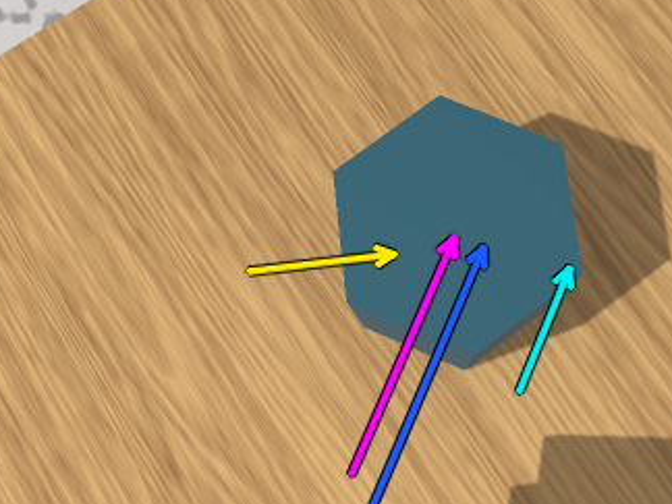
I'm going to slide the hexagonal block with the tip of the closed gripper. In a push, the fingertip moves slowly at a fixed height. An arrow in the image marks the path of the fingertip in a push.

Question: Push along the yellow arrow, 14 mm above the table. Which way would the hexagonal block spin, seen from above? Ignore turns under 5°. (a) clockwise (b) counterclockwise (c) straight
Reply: c
